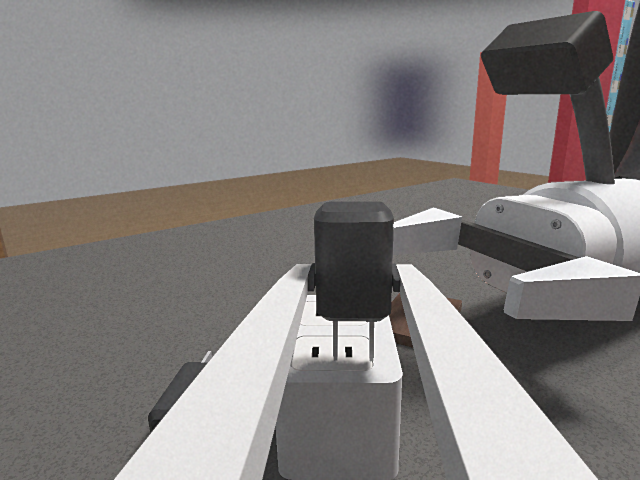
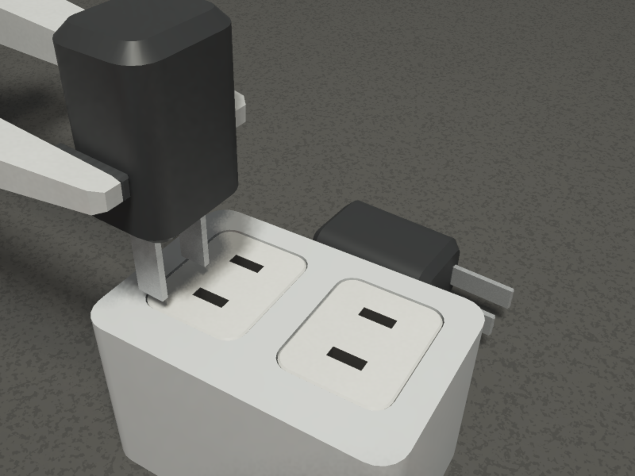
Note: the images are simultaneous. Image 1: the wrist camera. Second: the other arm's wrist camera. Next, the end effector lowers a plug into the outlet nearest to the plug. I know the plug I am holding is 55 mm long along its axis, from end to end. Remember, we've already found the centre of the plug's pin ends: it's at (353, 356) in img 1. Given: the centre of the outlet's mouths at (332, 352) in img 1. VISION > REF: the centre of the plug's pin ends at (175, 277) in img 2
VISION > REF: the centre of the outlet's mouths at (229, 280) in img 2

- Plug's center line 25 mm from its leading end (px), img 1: (353, 292)
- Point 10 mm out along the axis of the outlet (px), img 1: (331, 328)
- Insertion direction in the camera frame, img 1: [0.02, 0.95, 0.31]
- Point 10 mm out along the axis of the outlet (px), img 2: (226, 242)
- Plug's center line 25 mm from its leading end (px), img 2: (162, 174)
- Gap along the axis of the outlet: 3 mm
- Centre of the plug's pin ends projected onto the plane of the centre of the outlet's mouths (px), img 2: (176, 288)
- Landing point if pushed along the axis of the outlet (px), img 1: (353, 363)
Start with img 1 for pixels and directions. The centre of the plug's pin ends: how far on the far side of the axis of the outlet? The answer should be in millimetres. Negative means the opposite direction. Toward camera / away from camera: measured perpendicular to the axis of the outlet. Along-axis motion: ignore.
-8
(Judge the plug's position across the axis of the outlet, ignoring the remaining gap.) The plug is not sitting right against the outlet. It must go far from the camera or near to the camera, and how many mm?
Far from the camera, by 8 mm.
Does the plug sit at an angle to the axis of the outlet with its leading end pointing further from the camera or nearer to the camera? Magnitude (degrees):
1 deg nearer
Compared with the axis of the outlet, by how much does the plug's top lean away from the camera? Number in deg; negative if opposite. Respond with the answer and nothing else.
1
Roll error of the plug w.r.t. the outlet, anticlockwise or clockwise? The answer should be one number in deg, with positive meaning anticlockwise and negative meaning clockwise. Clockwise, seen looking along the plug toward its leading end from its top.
-2
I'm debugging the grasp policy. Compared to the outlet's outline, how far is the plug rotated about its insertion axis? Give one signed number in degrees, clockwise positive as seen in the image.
2°
